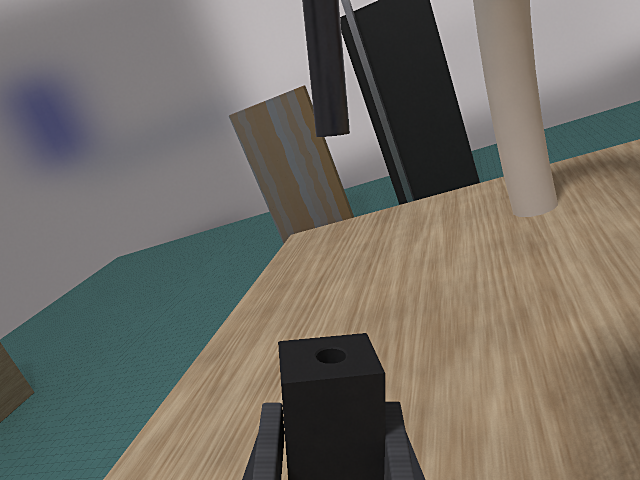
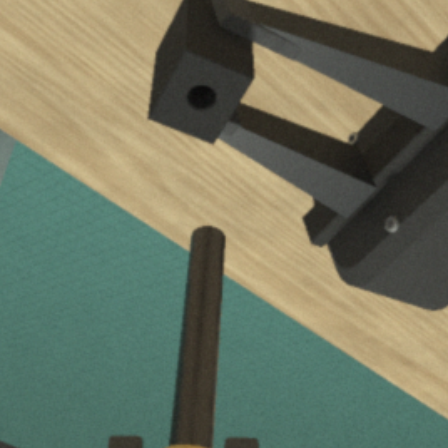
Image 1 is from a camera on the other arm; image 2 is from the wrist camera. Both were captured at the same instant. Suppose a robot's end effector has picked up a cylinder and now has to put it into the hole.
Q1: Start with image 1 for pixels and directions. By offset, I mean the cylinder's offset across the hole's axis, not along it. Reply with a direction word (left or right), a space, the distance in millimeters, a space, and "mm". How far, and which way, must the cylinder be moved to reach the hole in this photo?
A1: left 2.1 mm

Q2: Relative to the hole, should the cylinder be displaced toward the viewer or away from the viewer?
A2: Away from the viewer

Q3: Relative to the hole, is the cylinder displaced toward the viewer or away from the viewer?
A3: Toward the viewer

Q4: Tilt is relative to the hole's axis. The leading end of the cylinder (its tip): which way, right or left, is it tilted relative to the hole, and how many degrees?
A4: Right, 3.6°
